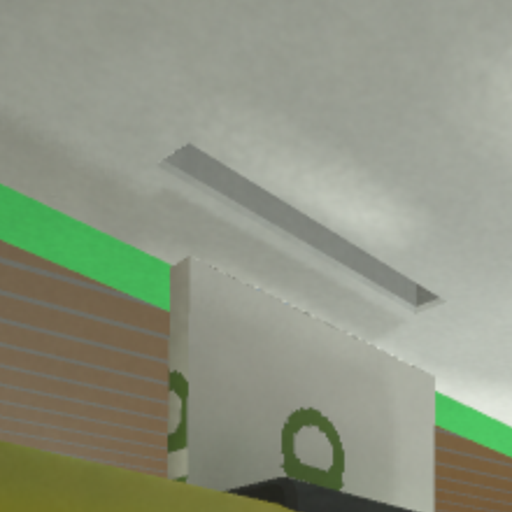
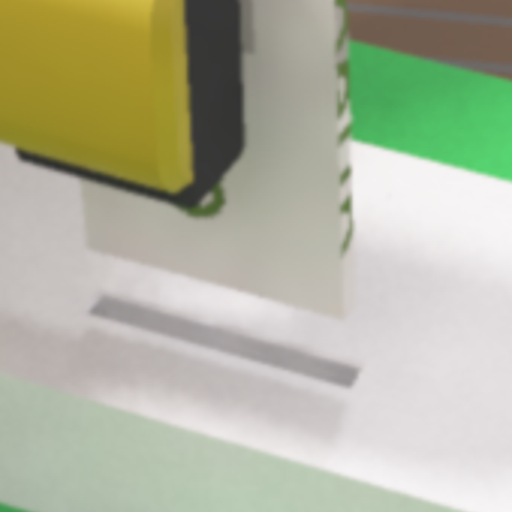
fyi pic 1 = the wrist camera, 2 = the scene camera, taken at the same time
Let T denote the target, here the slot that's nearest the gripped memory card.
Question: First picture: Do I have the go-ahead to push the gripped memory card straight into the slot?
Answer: Yes. It's lined up and straight, so push it straight in.
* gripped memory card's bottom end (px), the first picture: [321, 327]
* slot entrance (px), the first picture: [321, 243]
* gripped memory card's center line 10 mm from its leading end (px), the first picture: [319, 462]
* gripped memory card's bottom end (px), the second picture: [220, 279]
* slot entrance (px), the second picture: [223, 337]
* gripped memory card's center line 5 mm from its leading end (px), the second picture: [216, 231]
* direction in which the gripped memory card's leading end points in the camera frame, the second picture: [-0.04, 0.79, 0.61]
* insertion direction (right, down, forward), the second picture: [-0.04, 0.79, 0.61]
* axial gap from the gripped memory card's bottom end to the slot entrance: 6.3 mm
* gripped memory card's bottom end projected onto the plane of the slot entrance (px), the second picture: [223, 337]
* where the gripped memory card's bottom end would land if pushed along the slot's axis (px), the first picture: [322, 242]
